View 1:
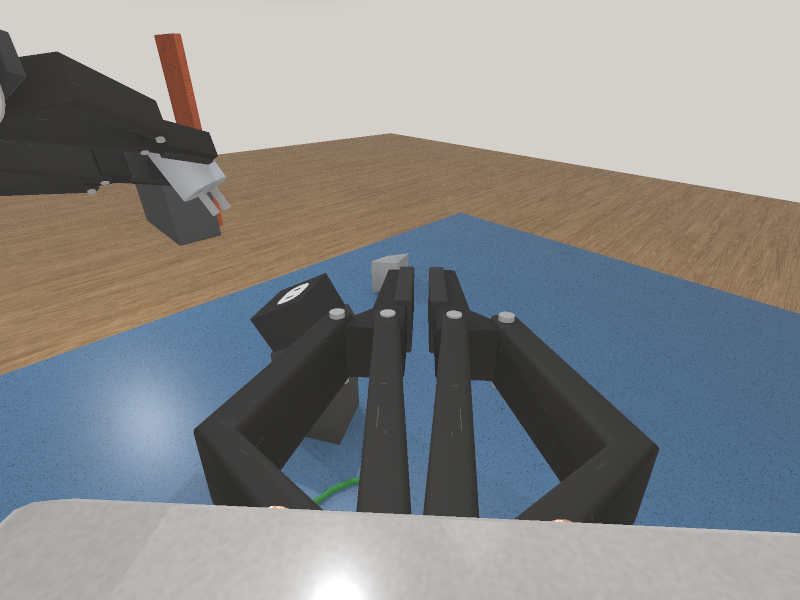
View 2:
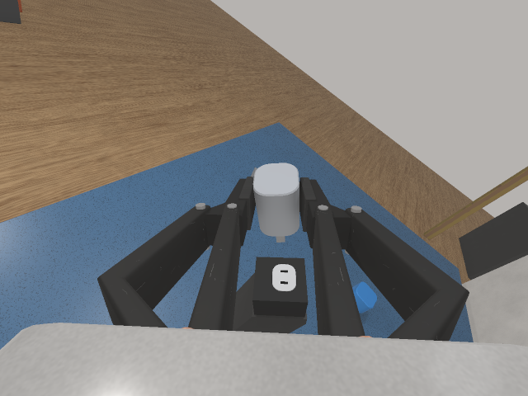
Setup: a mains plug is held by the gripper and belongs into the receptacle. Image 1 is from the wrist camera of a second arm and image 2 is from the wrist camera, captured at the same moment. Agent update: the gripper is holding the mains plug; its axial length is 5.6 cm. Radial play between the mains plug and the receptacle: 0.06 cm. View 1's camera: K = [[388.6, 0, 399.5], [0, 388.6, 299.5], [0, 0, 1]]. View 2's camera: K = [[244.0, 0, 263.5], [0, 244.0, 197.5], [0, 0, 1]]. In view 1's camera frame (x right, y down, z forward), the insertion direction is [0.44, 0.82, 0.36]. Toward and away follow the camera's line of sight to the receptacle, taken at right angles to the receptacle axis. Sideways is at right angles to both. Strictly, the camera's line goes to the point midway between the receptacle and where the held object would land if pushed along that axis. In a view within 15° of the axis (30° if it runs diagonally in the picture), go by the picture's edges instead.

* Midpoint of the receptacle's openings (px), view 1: (293, 293)
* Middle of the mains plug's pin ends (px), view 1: (222, 211)
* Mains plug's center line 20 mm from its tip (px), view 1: (203, 186)
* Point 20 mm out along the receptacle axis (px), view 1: (279, 272)
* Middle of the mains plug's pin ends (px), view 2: (280, 235)
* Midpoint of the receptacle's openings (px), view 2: (284, 276)
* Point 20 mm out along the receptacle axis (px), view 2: (284, 266)
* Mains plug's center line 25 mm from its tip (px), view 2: (278, 212)
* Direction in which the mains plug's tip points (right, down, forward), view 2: [0.10, 0.73, 0.67]
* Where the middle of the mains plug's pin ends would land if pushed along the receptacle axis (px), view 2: (279, 286)
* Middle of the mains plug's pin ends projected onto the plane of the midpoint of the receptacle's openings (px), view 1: (282, 301)
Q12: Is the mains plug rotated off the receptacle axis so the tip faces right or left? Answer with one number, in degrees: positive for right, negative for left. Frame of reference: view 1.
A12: 4
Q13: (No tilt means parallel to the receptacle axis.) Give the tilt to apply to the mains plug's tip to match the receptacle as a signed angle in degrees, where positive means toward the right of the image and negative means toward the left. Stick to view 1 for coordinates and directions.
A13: -4°
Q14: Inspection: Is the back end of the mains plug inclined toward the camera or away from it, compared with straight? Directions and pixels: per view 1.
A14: The back end is inclined 3° away from the camera.
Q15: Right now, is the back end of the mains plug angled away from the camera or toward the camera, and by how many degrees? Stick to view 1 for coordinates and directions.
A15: Away from the camera, 3 degrees
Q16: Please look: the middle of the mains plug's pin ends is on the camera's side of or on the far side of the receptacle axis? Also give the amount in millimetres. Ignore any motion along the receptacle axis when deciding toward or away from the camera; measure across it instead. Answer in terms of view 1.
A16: 4 mm to the camera's side
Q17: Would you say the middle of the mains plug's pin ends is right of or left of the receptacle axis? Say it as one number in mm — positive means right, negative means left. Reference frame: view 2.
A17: -5
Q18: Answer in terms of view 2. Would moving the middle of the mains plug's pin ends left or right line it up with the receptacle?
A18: Right
